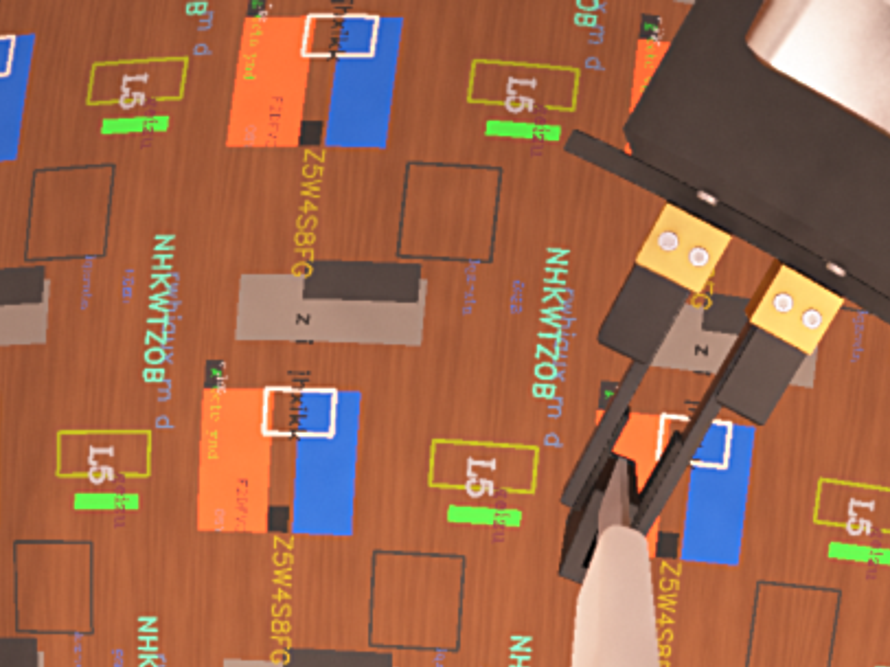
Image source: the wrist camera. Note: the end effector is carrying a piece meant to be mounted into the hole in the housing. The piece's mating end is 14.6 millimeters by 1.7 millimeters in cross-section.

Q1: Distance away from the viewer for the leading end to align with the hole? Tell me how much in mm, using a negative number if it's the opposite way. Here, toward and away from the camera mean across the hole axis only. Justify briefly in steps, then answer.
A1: Leading end at (612, 478), hole at (598, 541)
Gap along the axis ≈ 5.2 mm
Pushed straight in, it lands at (612, 473)
Its miss has a component of 68.8 px toward the viewer
Scale that way ≈ 3.79 px/mm
Offset = 68.8 / 3.79 = 18.2 mm
Final answer: 18.2

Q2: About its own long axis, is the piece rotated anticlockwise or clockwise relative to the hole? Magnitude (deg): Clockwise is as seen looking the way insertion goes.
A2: anticlockwise, 3°

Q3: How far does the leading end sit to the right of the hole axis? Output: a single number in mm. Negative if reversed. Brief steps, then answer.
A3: Leading end at (612, 478), hole at (598, 541)
Gap along the axis ≈ 5.2 mm
Pushed straight in, it lands at (612, 473)
Its miss has a component of 12.4 px to the right
Scale that way ≈ 3.97 px/mm
Offset = 12.4 / 3.97 = 3.1 mm
Final answer: 3.1

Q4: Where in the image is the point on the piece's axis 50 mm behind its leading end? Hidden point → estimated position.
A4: (612, 537)

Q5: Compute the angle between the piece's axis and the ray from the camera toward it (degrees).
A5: 14°

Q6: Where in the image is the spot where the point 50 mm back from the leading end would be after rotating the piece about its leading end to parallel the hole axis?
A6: (612, 537)

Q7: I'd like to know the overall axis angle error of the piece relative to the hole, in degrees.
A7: 0°
